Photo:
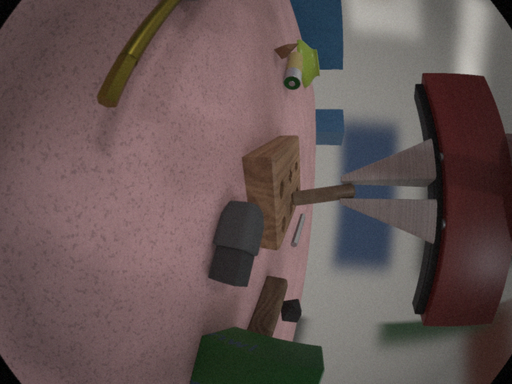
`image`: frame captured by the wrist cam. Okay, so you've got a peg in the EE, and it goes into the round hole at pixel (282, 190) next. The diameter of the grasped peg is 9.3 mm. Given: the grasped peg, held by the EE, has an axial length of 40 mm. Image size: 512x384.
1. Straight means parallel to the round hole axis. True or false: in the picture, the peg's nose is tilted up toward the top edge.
False

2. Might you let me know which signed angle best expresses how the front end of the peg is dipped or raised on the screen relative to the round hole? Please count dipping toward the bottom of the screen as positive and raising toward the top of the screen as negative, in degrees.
+11°

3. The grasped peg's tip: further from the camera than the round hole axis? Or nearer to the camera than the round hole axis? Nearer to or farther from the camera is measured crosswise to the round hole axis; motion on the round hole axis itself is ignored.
further

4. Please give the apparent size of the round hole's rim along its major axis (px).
19 px

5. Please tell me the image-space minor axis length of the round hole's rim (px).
4 px

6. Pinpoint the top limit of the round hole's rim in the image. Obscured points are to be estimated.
(283, 180)

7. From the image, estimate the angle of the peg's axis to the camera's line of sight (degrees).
81 deg

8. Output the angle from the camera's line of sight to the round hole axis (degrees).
76 deg

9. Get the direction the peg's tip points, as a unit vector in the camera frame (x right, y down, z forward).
[-0.93, 0.14, 0.33]

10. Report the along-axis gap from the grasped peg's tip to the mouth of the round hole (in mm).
3 mm

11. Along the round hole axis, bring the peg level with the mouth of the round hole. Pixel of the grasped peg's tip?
(286, 198)

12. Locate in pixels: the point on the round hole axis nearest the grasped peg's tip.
(288, 190)
